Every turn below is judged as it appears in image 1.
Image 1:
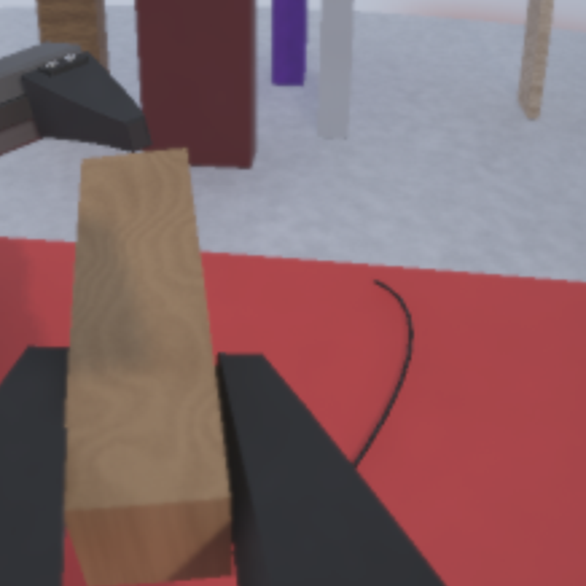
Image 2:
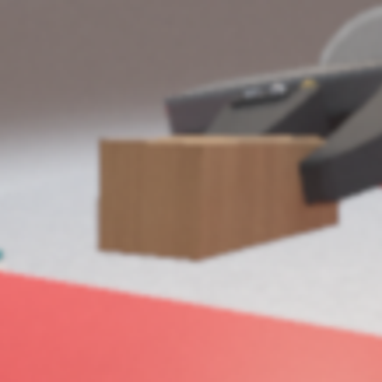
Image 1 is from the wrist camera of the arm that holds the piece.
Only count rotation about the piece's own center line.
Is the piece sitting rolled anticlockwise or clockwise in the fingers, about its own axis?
anticlockwise
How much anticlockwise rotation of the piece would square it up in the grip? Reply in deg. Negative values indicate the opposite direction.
-10
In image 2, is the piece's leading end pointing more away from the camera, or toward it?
toward
